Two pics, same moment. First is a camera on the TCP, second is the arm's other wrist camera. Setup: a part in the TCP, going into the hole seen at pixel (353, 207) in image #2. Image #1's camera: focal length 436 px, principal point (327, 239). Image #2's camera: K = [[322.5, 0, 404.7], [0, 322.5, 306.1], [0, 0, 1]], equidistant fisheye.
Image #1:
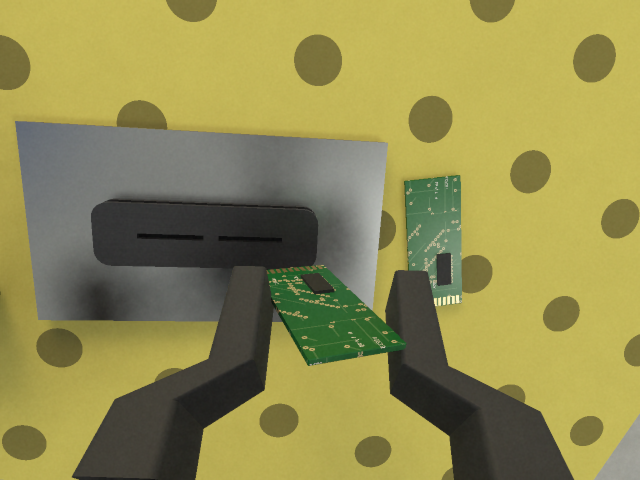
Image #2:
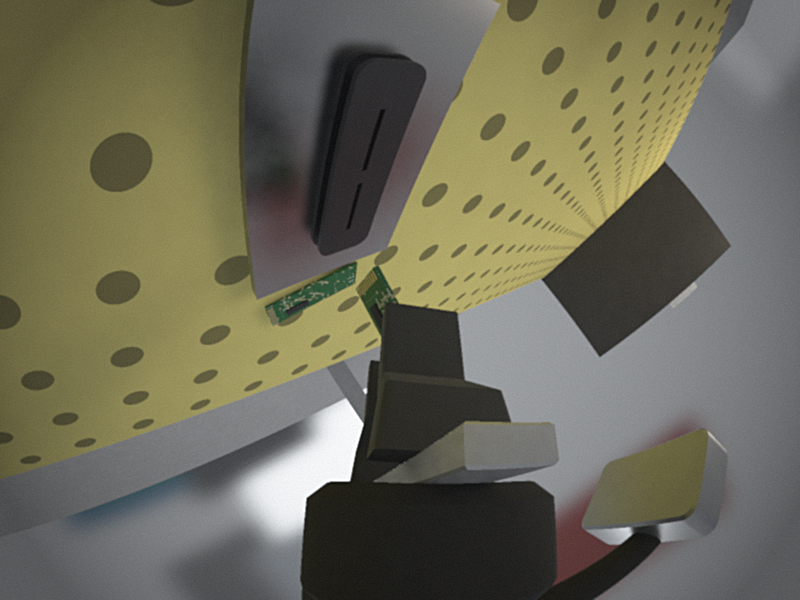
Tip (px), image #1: (290, 269)
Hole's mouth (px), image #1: (250, 239)
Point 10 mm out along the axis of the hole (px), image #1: (248, 246)
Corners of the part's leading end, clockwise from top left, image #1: (255, 270), (323, 264), (323, 268), (255, 275)
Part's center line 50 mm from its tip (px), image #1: (348, 340)
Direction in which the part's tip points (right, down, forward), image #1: [-0.34, -0.26, 0.90]
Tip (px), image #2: (365, 277)
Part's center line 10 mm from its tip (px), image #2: (378, 301)
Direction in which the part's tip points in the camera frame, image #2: [-0.48, -0.88, 0.06]
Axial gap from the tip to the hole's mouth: 21.2 mm
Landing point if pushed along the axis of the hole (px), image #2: (337, 236)
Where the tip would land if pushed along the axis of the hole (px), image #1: (288, 251)
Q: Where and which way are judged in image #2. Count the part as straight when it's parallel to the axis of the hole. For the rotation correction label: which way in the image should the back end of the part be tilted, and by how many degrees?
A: Right, 7.6°
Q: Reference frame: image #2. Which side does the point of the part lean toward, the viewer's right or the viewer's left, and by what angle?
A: The viewer's right, 7.6°
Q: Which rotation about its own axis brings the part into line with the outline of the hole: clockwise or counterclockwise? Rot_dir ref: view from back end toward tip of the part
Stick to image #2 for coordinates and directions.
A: Clockwise
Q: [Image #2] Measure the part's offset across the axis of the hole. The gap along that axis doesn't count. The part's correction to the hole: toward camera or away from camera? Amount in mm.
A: Toward camera, 9.7 mm.
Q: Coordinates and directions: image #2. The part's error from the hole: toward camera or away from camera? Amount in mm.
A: Away from camera, 9.7 mm.
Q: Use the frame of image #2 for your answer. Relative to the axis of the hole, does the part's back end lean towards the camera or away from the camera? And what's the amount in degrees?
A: Away, 11.6 degrees
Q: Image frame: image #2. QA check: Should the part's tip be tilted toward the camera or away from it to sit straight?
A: The tip should be tilted 11.6° away from the camera.
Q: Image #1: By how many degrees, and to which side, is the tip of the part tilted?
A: 13.9° to the left
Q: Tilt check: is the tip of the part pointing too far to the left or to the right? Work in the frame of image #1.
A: left
